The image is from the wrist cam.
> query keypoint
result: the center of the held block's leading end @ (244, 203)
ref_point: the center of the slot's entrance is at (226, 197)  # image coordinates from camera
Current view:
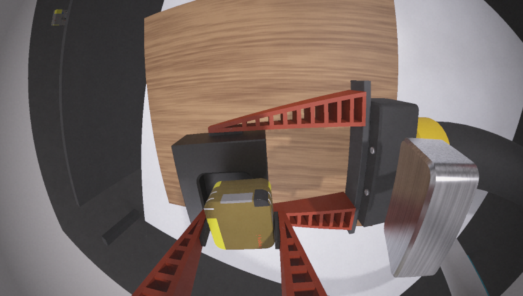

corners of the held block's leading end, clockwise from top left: (213, 182), (269, 177), (274, 222), (224, 225)
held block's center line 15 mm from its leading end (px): (242, 218)
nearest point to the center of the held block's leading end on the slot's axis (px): (224, 205)
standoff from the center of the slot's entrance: 0.010 m

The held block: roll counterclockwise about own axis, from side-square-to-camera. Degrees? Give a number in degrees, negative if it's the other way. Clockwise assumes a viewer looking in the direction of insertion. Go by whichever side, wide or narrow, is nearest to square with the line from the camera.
18

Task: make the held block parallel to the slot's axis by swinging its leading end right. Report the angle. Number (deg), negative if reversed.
-2

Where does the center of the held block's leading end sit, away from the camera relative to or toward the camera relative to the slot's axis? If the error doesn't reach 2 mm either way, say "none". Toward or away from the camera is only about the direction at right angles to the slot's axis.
toward

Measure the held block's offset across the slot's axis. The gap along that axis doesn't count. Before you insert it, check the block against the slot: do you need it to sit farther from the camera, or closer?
Farther

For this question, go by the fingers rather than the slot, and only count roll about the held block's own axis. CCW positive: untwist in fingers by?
-6°

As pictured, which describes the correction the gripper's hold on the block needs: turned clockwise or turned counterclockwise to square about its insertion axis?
It needs to be turned clockwise.

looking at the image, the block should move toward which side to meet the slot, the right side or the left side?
the left side

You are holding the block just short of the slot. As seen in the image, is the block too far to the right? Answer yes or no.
Yes
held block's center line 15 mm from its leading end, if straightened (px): (242, 218)
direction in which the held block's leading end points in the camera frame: [0.04, -0.31, 0.95]
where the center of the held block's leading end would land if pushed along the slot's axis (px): (246, 195)
